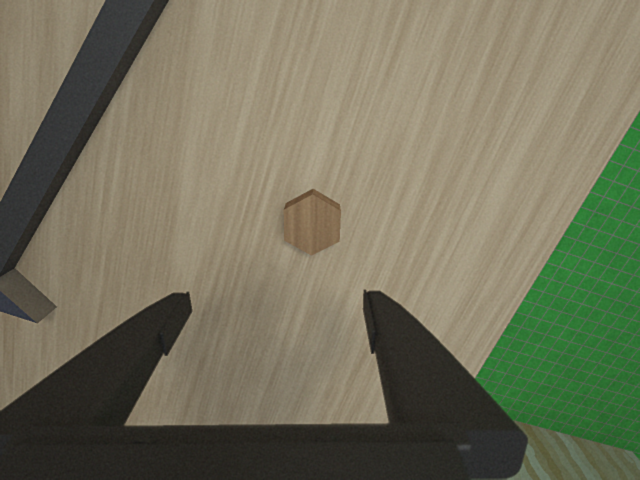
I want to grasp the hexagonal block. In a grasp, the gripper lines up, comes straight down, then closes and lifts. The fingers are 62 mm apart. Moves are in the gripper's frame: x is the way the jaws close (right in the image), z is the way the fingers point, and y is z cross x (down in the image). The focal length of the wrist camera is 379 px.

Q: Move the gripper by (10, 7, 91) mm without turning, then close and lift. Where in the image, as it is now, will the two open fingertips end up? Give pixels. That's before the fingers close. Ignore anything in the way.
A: (257, 229) and (363, 227)

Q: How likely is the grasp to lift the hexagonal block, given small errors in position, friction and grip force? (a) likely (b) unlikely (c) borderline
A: b

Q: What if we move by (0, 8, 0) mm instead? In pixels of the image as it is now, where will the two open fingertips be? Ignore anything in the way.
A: (194, 320) and (362, 318)

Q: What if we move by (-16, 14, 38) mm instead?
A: (186, 285) and (318, 284)

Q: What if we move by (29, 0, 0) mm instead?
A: (270, 300) and (443, 298)

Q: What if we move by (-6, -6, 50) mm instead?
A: (210, 236) and (339, 234)
